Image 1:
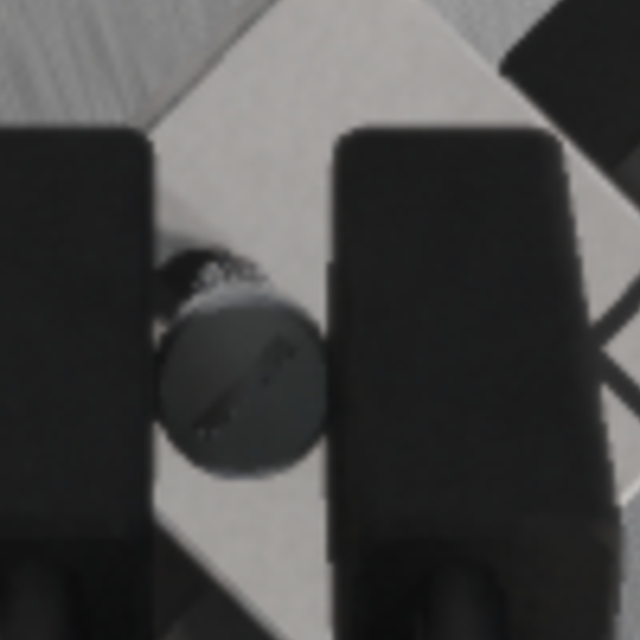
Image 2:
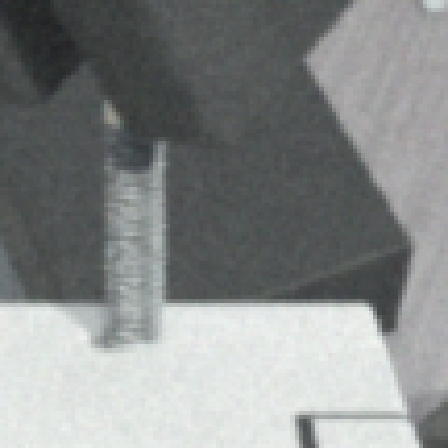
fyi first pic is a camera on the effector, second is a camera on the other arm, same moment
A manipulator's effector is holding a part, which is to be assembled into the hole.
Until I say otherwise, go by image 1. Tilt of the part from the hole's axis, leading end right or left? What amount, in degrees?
0°
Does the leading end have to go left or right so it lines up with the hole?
Left
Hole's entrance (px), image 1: (195, 296)
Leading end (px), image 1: (233, 294)
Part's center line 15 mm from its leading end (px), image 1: (238, 337)
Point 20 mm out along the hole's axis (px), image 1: (197, 356)
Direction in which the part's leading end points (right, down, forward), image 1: [-0.01, 0.08, 1.00]
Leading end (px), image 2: (135, 340)
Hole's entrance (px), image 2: (115, 337)
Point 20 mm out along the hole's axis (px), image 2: (114, 51)
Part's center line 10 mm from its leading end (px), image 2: (135, 199)
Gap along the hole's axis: 0 mm
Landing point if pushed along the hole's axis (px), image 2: (135, 342)
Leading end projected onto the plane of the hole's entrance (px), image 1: (233, 294)
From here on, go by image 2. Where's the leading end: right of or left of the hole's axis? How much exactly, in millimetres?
1 mm right
